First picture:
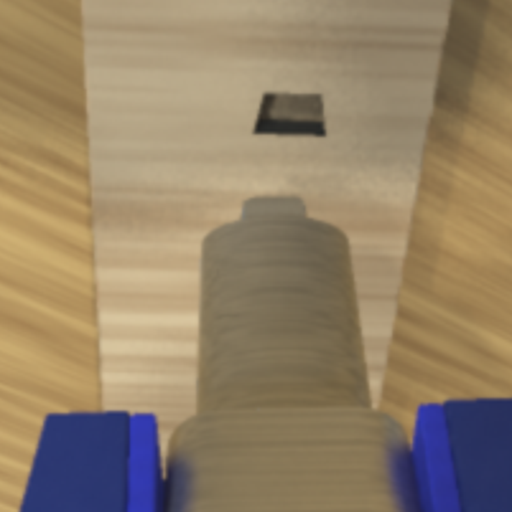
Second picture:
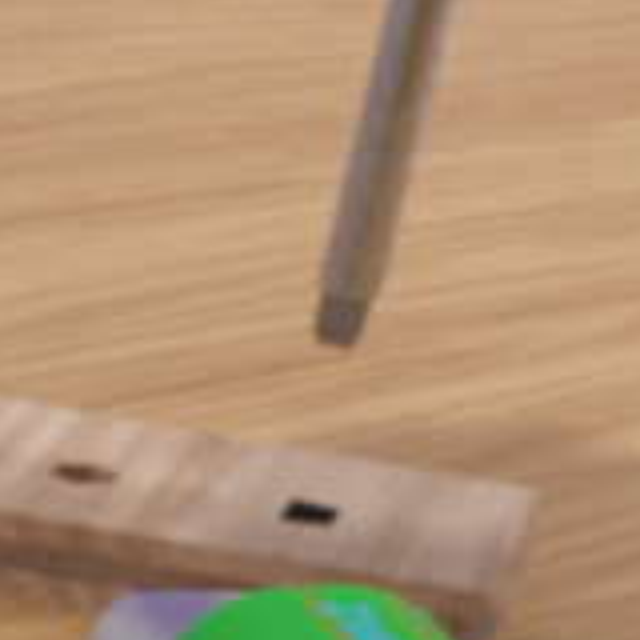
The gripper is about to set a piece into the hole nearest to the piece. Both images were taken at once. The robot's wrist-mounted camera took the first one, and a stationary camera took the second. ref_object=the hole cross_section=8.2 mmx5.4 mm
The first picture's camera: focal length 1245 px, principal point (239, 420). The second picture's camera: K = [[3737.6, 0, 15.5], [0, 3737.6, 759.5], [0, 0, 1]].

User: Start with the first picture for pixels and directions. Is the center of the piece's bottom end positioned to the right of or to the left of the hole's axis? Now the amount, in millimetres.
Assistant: left, 2 mm
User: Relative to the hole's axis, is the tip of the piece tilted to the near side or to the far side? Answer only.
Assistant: far side
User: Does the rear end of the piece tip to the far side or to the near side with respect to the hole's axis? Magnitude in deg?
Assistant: near side, 7°
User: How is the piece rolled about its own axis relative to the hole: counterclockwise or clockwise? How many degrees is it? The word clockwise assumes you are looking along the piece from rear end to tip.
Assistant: counterclockwise, 4°
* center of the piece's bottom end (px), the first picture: (273, 211)
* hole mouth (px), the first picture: (291, 114)
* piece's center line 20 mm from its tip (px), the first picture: (279, 327)
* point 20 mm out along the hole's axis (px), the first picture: (298, 226)
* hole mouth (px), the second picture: (310, 513)
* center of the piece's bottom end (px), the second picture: (336, 341)
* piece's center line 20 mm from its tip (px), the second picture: (385, 150)
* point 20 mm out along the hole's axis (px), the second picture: (336, 323)
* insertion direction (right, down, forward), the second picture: [-0.10, 0.92, 0.37]
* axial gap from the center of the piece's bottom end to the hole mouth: 18 mm
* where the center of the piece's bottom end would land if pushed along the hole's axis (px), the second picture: (313, 507)
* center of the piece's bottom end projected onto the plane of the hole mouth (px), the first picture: (269, 114)
